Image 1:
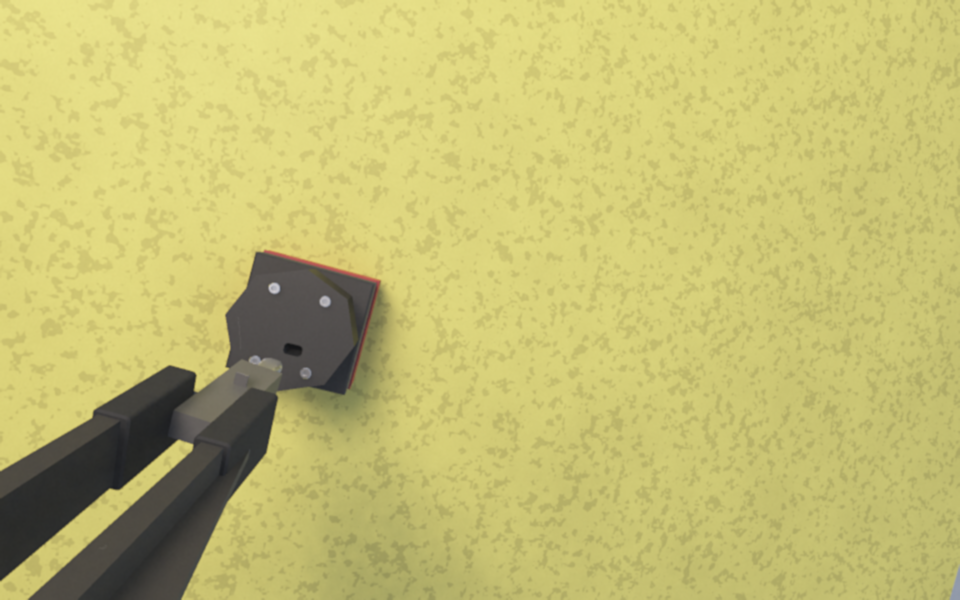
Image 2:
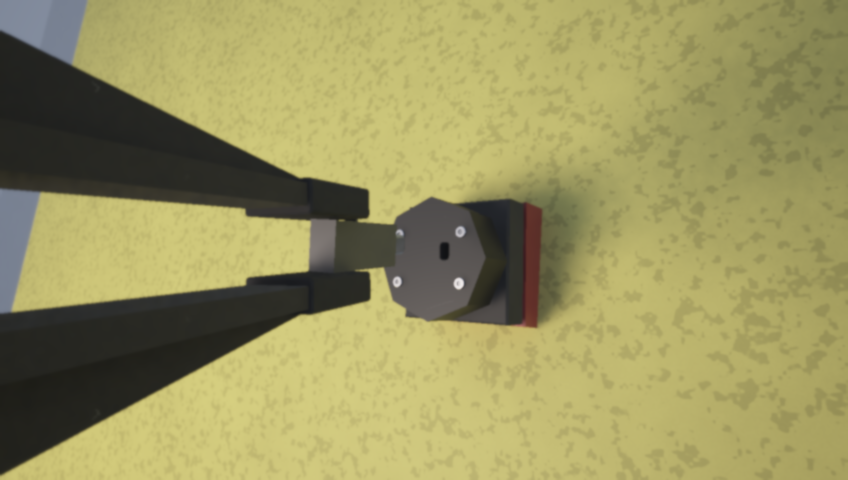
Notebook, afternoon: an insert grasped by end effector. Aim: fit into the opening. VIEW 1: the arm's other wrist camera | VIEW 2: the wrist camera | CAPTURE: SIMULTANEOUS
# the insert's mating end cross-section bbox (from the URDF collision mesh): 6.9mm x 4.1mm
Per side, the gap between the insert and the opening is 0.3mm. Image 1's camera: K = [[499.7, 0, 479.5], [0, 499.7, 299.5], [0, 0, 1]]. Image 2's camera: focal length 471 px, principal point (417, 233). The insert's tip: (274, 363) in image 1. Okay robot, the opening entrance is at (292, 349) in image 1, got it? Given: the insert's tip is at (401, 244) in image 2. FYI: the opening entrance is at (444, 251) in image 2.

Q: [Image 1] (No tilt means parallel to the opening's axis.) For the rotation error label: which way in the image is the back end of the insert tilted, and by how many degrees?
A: Left, 9°
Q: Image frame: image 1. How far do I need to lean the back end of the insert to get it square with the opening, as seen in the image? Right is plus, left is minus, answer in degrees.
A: 9°
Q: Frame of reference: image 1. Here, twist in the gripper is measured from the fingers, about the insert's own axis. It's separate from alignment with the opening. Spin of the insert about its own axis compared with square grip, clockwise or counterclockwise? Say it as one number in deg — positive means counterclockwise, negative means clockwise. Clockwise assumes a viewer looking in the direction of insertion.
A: -4
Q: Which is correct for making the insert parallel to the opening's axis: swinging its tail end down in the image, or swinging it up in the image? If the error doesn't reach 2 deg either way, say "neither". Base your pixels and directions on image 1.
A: up
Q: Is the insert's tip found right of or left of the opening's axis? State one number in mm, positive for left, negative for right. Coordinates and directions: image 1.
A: 0
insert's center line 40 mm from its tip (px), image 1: (214, 416)
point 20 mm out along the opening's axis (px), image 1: (280, 359)
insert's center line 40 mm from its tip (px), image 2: (339, 245)
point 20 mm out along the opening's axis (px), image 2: (415, 246)
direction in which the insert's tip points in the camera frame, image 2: [0.40, 0.01, 0.92]
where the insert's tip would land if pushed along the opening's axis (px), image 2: (444, 251)
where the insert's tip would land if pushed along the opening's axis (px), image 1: (293, 349)
